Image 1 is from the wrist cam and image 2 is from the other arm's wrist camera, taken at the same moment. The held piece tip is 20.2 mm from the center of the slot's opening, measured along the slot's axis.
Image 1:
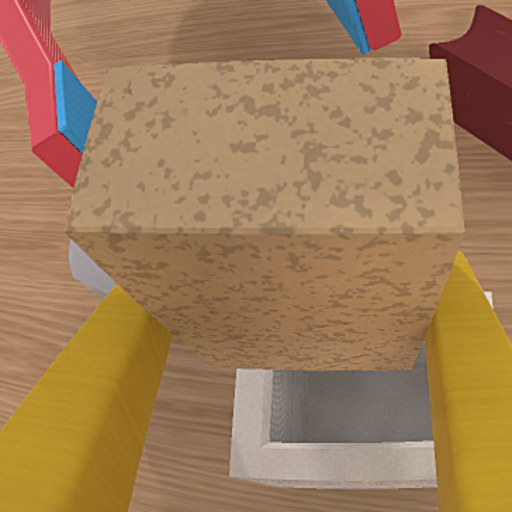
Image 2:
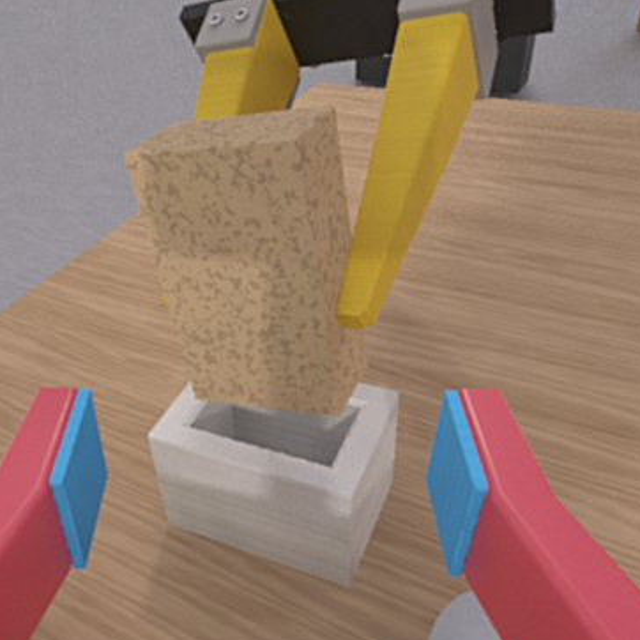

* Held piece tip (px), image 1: (311, 319)
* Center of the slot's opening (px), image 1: (362, 387)
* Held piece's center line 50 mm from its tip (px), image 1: (276, 196)
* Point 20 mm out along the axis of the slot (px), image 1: (345, 364)
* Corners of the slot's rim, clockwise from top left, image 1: (273, 337), (457, 329), (462, 438), (267, 441)
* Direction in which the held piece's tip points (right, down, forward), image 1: [0.00, 0.49, 0.87]
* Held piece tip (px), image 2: (280, 384)
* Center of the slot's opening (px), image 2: (274, 413)
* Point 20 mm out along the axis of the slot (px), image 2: (270, 357)
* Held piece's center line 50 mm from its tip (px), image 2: (239, 189)
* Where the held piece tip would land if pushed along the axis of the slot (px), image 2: (284, 441)
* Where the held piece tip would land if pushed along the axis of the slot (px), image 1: (332, 348)
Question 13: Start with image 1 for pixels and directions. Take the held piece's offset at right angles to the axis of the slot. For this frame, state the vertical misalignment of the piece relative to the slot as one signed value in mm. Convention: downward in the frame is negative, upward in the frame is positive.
+9.2 mm
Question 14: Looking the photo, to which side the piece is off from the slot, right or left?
Left
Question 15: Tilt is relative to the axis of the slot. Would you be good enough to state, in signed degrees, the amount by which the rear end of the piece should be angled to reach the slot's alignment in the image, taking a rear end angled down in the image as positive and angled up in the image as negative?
-3°
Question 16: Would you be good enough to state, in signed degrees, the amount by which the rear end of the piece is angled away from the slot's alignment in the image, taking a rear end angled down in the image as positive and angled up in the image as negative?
+3°
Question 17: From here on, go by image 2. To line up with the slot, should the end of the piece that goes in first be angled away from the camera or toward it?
away
